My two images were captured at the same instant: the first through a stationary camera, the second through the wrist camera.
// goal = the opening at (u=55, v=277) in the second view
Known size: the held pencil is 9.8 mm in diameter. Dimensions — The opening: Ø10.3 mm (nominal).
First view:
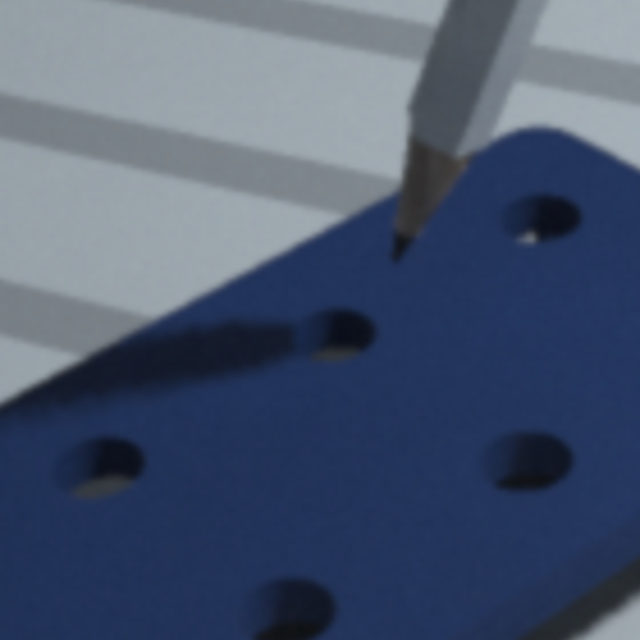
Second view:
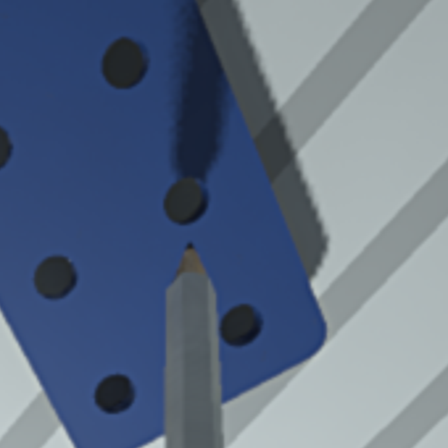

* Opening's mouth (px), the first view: (525, 461)
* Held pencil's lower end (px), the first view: (395, 260)
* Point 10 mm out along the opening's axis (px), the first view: (521, 387)
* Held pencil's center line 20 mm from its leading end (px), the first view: (444, 133)
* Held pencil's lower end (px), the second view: (189, 244)
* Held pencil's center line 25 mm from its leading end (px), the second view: (191, 301)
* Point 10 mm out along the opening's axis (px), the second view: (63, 285)
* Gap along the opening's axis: 9.7 mm
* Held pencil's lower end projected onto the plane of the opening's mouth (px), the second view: (177, 237)
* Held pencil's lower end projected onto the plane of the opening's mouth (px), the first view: (401, 328)

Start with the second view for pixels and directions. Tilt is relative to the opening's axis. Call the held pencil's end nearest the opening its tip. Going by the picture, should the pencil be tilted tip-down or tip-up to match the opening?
tip-down

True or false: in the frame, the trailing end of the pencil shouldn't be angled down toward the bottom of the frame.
True

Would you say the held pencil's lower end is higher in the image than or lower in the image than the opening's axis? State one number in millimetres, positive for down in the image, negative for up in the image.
-9.1

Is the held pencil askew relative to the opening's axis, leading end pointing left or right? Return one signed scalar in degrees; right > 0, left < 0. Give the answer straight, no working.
12.4

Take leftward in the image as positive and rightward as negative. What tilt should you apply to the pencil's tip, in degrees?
12.4°

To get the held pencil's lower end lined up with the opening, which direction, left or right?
Left

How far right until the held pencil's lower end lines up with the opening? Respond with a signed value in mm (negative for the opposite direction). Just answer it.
-27.3

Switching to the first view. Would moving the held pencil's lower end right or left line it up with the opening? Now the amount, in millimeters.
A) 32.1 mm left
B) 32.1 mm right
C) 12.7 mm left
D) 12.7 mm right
D

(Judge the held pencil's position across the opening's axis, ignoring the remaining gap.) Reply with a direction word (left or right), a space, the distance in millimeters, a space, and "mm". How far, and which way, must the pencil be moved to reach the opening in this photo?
right 12.7 mm

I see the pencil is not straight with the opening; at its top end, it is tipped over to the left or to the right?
It is tipped to the right.

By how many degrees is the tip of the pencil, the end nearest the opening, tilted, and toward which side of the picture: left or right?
19.8° to the left
